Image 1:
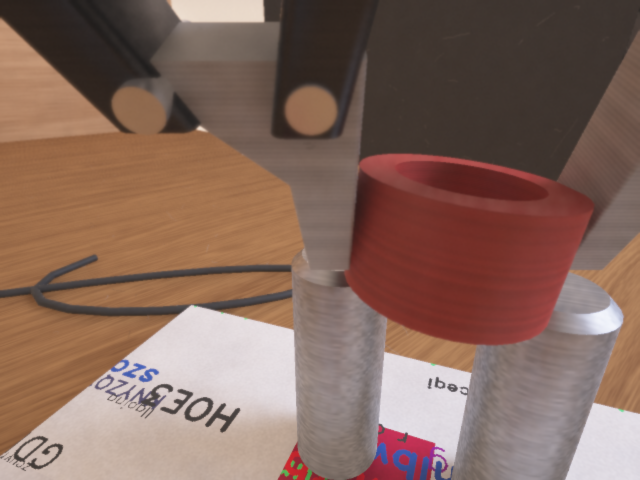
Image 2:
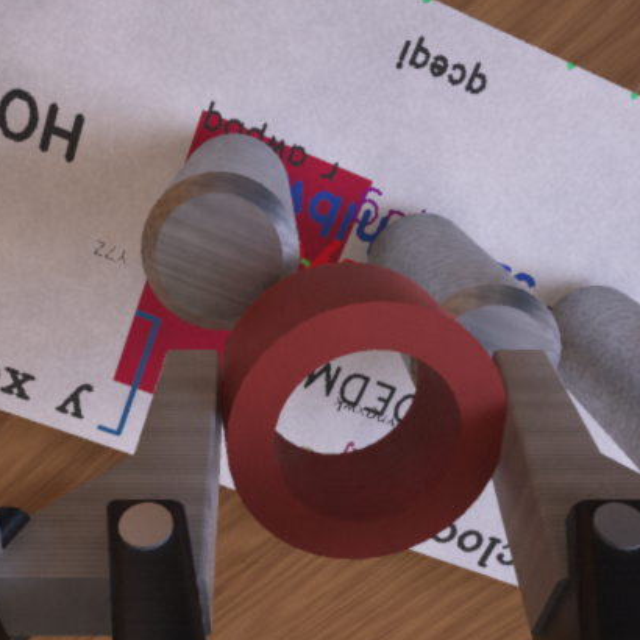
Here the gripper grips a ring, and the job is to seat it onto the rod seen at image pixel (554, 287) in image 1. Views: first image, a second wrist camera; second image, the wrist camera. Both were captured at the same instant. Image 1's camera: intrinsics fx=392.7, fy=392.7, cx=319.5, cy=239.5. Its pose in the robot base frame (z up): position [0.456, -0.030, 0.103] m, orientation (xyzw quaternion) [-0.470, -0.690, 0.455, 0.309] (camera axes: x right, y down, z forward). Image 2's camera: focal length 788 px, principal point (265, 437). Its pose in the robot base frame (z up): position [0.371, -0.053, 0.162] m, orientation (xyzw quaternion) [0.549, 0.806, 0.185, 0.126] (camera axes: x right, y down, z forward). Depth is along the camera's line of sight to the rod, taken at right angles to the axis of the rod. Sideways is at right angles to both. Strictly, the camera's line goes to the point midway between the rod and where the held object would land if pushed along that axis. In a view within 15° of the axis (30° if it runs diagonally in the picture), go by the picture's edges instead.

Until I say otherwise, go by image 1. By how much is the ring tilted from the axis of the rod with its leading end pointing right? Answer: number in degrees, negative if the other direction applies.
-5
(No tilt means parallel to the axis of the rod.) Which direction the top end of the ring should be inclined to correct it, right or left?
It should be inclined to the left.
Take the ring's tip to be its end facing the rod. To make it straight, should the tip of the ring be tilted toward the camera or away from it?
The tip should be tilted 3° away from the camera.
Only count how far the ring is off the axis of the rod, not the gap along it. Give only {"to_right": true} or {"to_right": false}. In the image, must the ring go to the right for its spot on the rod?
{"to_right": true}
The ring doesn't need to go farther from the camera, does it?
Yes, it does.
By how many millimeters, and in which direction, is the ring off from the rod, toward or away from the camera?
10.1 mm toward the camera
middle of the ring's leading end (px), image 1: (440, 283)
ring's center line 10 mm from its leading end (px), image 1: (456, 222)
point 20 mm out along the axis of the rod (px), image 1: (588, 159)
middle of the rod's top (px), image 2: (489, 363)
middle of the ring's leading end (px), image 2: (338, 381)
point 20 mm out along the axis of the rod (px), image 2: (540, 434)
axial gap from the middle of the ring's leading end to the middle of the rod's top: 1.7 mm
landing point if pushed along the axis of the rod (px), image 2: (337, 376)
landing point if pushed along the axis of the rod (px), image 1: (439, 293)
